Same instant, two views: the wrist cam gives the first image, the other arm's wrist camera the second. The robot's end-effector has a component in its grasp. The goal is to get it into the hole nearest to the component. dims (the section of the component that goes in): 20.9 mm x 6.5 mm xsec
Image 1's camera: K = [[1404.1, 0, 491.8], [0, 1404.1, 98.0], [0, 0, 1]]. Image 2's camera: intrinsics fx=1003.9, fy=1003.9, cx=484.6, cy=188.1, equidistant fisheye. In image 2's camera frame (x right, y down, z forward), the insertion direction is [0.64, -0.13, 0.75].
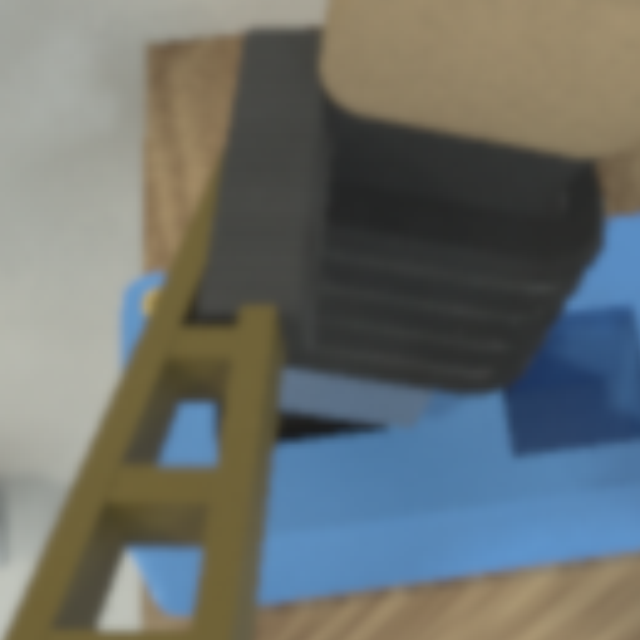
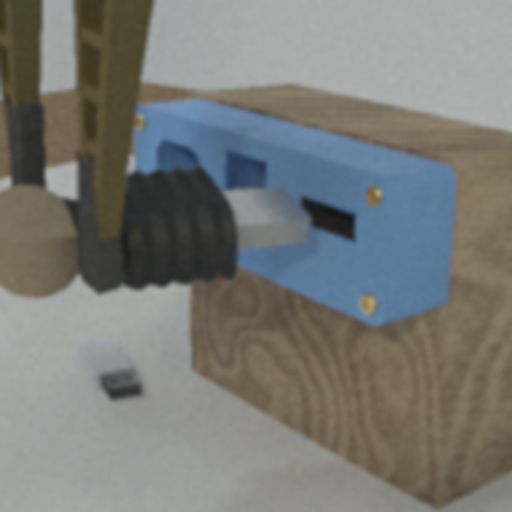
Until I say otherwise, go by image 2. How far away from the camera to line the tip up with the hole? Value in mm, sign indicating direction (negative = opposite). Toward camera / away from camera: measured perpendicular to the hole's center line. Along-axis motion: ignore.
-3.9
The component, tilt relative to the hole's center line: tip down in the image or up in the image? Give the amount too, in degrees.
down, 5°
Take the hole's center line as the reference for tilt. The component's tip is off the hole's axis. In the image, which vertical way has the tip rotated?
Down
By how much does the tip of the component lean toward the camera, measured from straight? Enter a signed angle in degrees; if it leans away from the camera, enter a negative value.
17°
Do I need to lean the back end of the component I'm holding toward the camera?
Yes.
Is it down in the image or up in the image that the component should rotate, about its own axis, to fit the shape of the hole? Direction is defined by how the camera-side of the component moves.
up
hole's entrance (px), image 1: (300, 414)
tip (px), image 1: (333, 394)
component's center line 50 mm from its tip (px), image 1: (442, 155)
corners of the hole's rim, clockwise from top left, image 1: (214, 398), (382, 376), (388, 430), (215, 453)
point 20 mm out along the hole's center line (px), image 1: (283, 340)
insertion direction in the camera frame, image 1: [-0.01, 0.62, 0.79]
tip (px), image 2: (295, 213)
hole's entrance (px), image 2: (327, 218)
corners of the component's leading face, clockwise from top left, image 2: (283, 187), (311, 218), (309, 240), (281, 208)
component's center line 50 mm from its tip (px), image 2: (108, 231)
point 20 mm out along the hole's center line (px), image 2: (267, 230)
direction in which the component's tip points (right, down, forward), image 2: [0.84, -0.08, 0.53]
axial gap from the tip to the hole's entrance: 6.9 mm
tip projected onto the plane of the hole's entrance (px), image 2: (315, 209)
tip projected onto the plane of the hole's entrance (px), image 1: (337, 418)
